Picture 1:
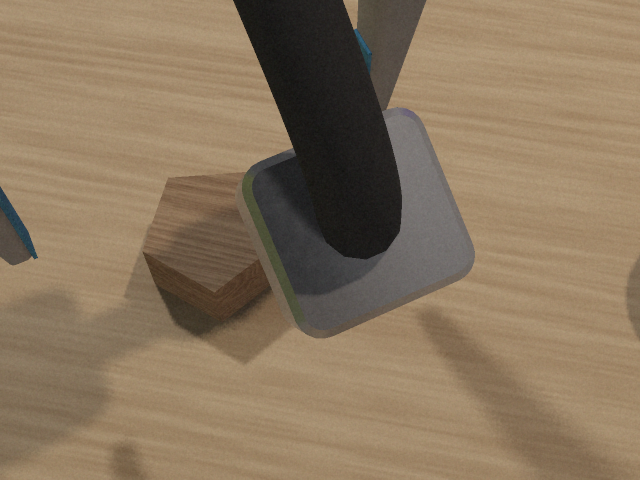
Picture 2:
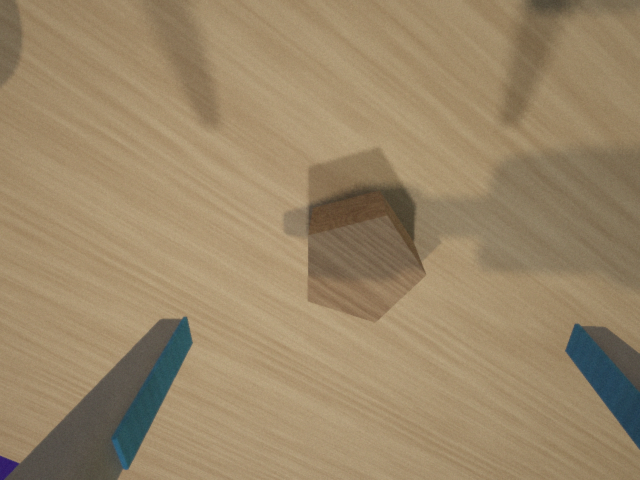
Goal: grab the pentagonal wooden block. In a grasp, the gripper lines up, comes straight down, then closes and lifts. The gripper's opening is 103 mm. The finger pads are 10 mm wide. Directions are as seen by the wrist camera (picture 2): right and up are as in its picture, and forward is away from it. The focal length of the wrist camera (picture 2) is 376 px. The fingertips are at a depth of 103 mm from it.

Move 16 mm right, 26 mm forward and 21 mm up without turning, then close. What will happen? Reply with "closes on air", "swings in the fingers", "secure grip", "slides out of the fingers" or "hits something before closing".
closes on air

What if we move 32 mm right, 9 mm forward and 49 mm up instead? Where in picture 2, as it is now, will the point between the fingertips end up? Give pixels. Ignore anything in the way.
(479, 162)

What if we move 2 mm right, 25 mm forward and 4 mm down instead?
(370, 326)

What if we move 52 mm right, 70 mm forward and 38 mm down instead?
(467, 378)

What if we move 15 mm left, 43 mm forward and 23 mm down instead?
(319, 364)

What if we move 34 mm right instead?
(498, 333)

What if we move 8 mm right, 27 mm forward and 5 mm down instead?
(387, 327)
